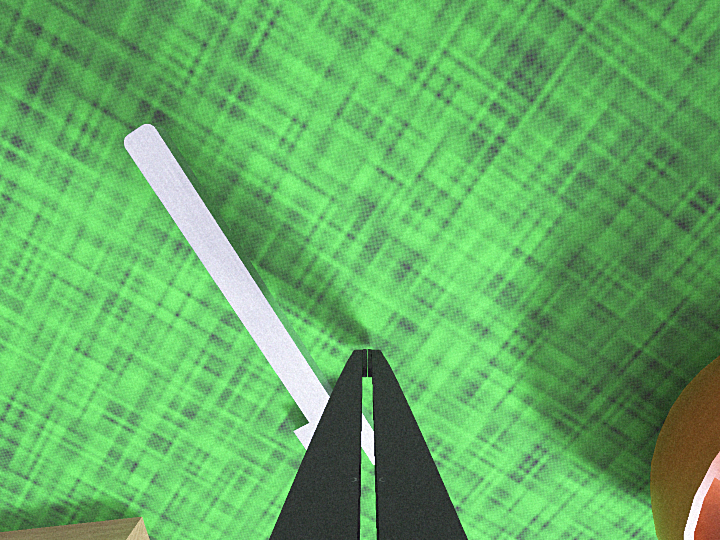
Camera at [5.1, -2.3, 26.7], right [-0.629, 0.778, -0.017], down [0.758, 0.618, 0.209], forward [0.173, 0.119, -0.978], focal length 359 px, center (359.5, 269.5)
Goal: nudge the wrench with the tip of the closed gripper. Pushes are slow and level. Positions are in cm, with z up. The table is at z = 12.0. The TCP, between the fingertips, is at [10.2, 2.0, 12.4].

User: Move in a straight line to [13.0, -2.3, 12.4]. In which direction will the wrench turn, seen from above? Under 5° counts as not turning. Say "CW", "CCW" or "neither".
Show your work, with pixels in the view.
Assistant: The push goes from [367, 353] to [247, 341].
In the view, it goes mostly left.
The center of mass is at [271, 329].
The push's line passes below the center of mass.
Pushing left, below the center of mass, turns it clockwise.
Answer: CW

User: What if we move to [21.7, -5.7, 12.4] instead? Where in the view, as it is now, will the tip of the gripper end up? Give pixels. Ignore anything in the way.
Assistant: [77, 434]

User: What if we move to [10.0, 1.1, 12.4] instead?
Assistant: [354, 338]
